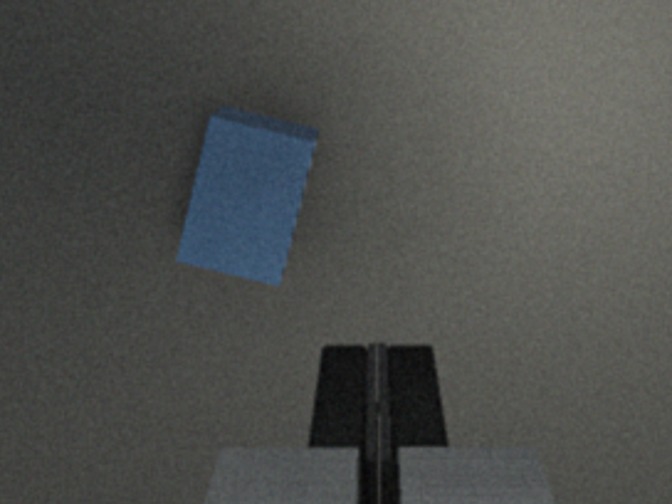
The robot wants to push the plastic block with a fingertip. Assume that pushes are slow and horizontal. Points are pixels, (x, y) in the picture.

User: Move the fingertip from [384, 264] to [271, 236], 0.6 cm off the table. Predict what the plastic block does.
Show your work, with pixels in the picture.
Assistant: In the picture, it goes mostly left.
The center of mass is at [250, 192]. Projected to the push's height, it's at [252, 188].
The push's line passes below the center of mass.
Pushing left, below the center of mass, turns it clockwise.
Answer: It slides, and turns clockwise by about 35° (seen from above).
